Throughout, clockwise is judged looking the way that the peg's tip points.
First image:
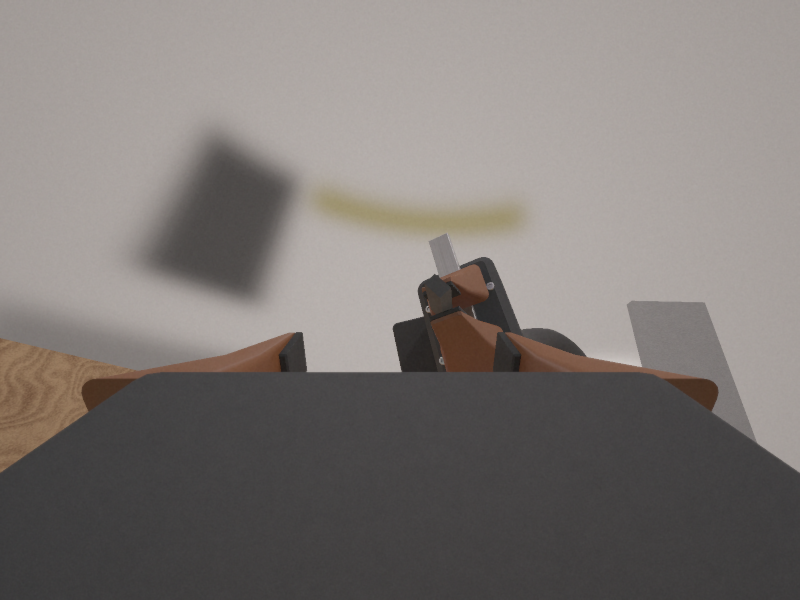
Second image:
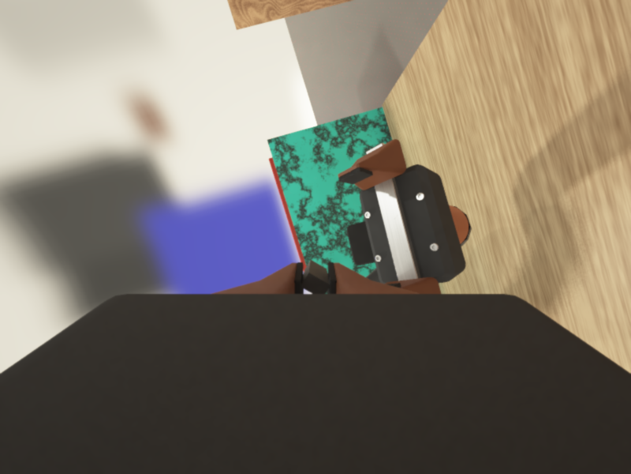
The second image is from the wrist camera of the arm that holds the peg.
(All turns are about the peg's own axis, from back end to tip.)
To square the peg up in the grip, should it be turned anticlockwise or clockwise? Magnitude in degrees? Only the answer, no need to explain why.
anticlockwise, 30.1°

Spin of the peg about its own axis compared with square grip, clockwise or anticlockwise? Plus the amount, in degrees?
clockwise, 30.1°
